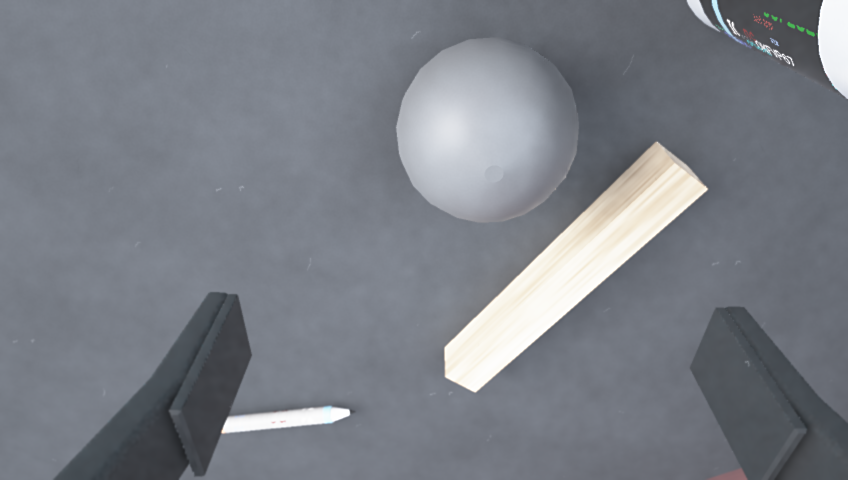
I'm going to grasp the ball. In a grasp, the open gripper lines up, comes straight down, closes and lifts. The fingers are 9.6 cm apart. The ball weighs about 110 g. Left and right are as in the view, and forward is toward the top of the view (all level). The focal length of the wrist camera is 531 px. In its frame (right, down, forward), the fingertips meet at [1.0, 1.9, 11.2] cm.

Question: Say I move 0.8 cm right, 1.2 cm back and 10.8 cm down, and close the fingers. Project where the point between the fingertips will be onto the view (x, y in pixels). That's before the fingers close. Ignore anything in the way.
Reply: [476, 161]

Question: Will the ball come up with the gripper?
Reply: Yes

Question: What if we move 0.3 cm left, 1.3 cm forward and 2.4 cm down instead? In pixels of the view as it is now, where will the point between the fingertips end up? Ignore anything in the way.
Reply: [459, 218]

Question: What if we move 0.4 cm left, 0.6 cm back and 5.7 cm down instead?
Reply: [448, 215]

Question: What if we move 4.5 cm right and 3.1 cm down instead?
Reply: [641, 248]

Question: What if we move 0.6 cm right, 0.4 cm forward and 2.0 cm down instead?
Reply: [493, 257]
